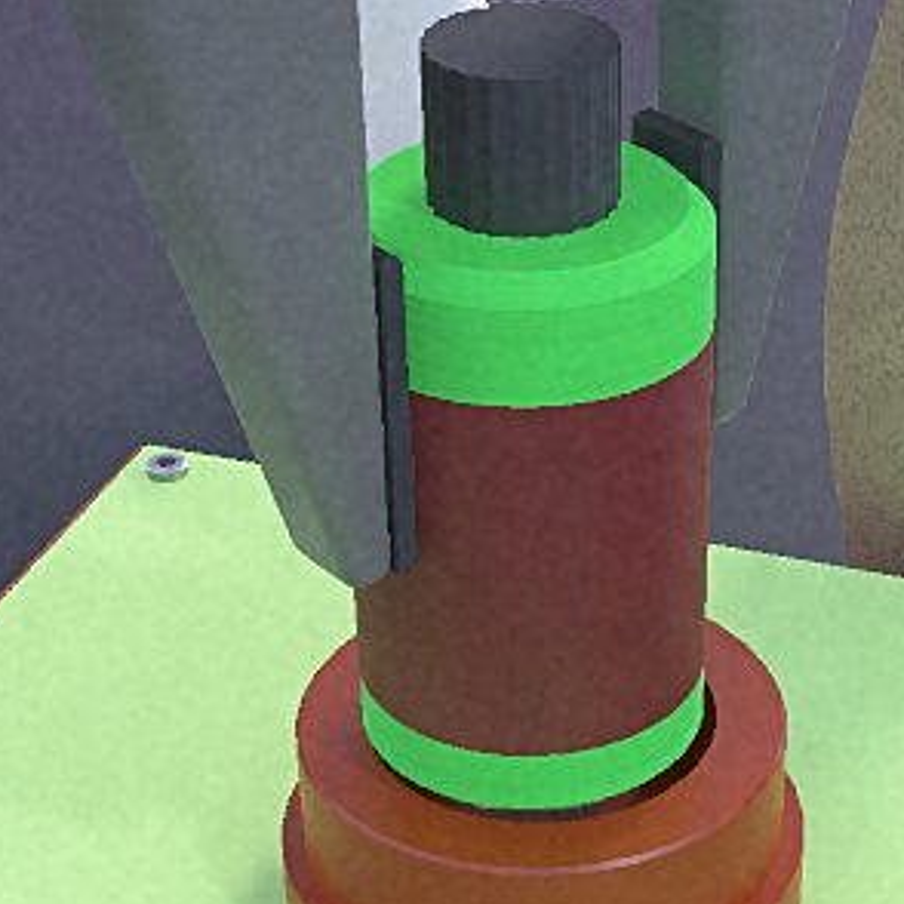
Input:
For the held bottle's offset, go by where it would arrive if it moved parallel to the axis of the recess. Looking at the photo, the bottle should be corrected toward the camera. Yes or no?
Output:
No
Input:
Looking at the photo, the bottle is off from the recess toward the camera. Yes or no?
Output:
Yes
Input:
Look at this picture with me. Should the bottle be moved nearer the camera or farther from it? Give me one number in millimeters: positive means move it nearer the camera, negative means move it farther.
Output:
-1.3 mm
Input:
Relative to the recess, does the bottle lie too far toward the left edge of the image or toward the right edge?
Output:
It lies too far toward the left edge.
